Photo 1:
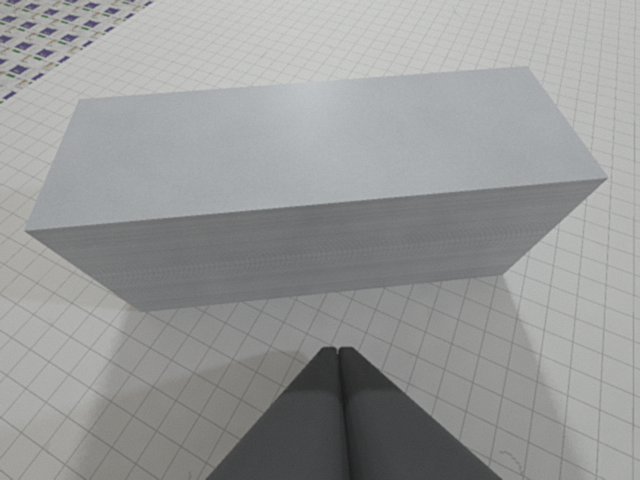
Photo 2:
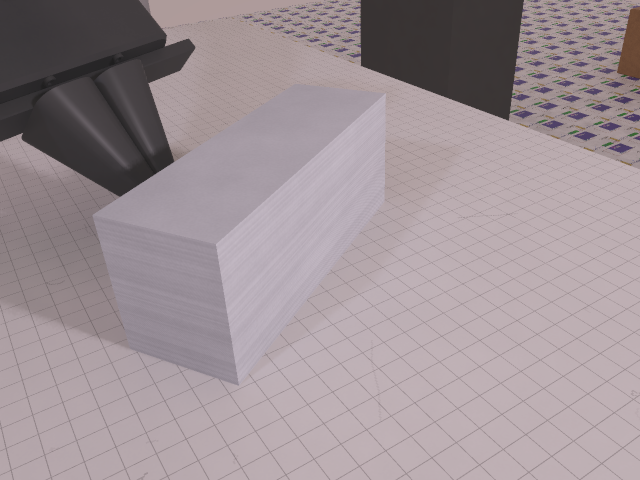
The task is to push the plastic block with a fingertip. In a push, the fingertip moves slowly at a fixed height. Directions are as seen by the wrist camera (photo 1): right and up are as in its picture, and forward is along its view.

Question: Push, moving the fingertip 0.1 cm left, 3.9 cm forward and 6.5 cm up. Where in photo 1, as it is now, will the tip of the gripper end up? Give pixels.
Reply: [329, 160]

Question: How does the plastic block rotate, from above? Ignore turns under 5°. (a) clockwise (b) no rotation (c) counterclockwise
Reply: c

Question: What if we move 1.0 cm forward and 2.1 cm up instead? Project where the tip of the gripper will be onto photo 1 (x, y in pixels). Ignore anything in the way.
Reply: [335, 277]
